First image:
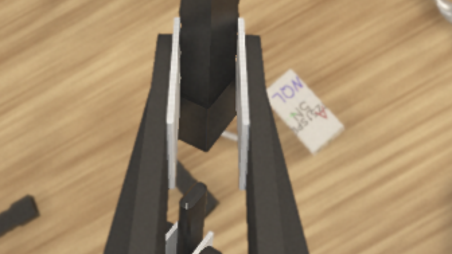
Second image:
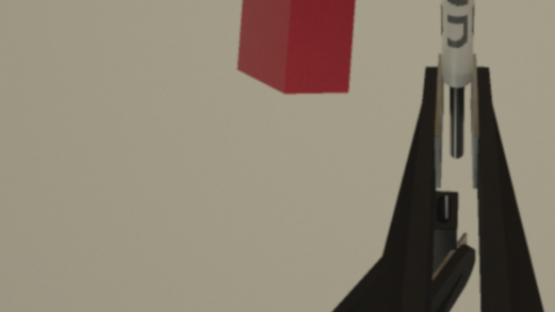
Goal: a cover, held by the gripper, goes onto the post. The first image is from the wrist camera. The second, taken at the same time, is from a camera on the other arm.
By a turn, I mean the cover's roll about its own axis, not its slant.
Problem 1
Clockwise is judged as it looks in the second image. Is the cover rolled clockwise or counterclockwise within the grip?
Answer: Counterclockwise

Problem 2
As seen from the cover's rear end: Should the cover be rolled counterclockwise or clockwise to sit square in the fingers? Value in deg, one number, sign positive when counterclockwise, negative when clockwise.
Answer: +30.3
